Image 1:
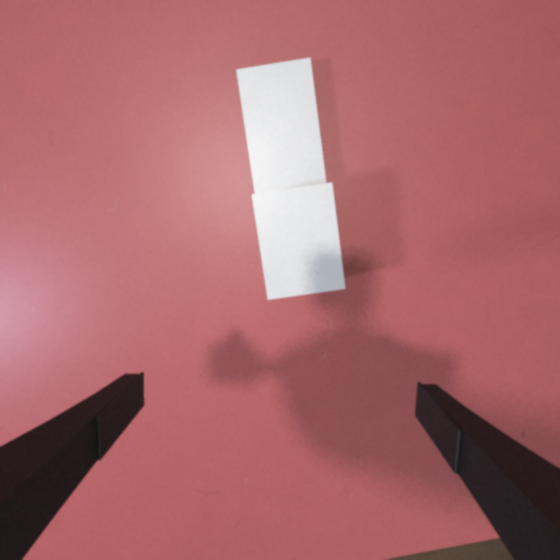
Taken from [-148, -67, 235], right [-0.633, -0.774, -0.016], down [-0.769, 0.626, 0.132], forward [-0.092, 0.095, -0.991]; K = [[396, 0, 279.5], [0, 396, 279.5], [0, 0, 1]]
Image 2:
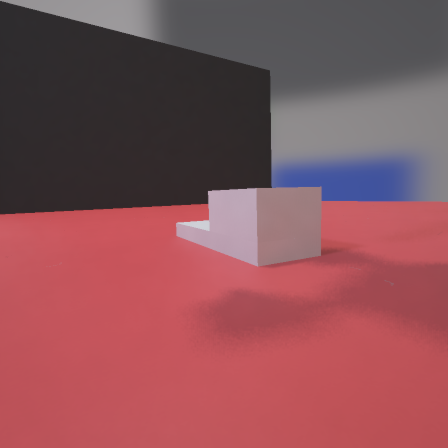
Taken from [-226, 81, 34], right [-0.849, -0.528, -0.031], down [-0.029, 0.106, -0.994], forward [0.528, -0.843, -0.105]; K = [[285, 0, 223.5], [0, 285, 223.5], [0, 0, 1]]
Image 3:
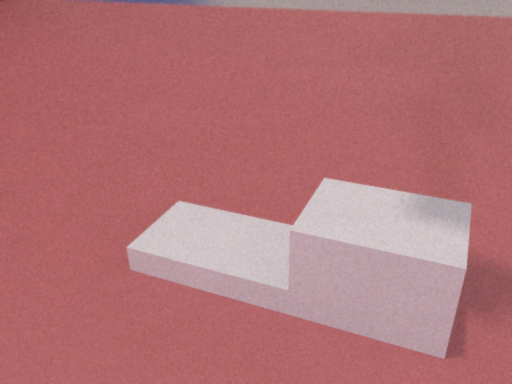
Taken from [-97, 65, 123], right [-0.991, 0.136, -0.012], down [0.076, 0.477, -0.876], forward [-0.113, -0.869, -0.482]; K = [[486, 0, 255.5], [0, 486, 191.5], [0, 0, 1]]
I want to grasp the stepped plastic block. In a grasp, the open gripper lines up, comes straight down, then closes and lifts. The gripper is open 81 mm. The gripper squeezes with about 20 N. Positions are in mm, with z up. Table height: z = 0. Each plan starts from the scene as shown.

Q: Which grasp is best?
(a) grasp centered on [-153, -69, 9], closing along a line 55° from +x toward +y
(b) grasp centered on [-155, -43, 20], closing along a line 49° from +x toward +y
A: (a)
